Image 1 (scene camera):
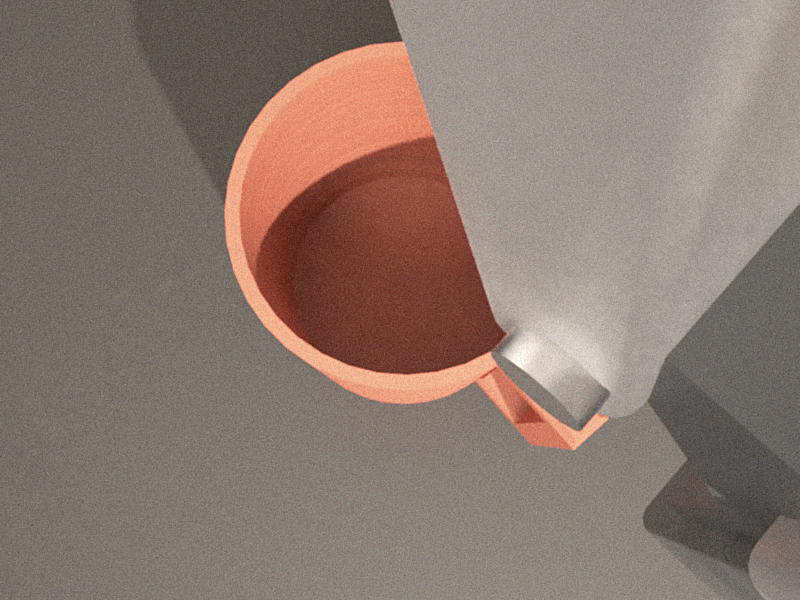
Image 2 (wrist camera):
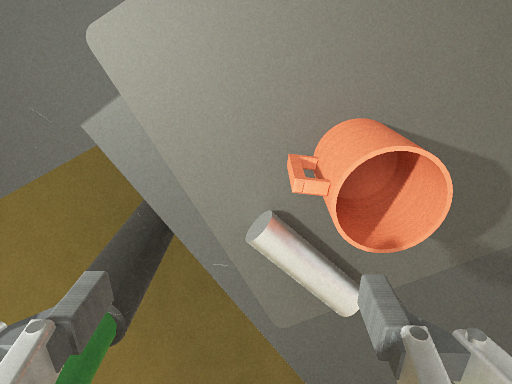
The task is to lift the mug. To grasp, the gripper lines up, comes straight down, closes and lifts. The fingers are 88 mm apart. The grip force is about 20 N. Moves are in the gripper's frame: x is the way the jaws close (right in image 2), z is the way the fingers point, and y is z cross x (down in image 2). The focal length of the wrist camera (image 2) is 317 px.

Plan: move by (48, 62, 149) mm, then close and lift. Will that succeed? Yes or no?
No

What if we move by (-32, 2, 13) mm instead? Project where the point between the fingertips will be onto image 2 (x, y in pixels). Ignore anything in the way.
(157, 267)

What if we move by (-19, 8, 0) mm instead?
(184, 303)
